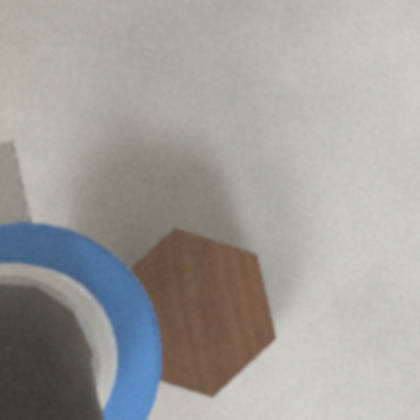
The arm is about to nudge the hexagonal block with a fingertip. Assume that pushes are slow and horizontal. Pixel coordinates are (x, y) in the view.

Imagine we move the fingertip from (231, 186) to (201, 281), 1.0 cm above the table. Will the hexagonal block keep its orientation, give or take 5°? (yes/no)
yes
